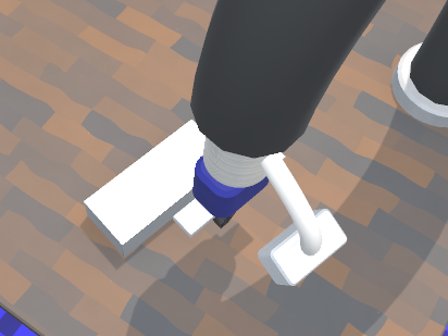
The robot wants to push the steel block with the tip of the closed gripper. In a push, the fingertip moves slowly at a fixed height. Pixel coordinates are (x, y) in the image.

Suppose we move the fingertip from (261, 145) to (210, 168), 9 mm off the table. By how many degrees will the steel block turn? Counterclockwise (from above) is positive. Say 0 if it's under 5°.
0
